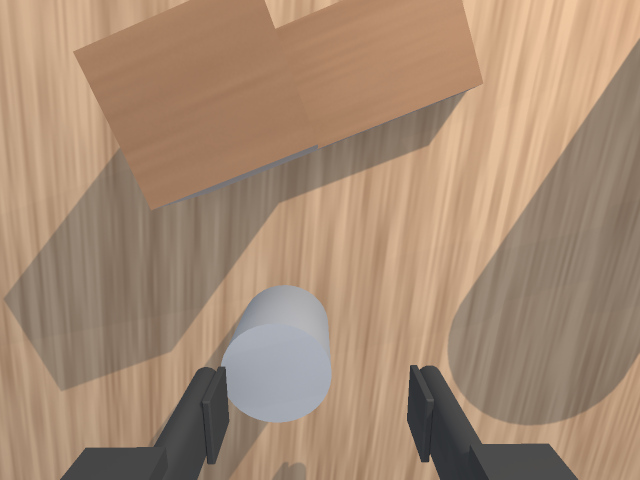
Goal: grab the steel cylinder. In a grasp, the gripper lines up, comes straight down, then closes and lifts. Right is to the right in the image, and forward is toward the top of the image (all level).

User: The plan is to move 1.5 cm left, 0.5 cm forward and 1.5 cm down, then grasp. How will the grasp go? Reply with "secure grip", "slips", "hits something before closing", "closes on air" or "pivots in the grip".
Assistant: secure grip

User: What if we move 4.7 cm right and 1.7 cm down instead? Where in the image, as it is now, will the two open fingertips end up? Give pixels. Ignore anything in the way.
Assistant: [357, 365] and [515, 364]
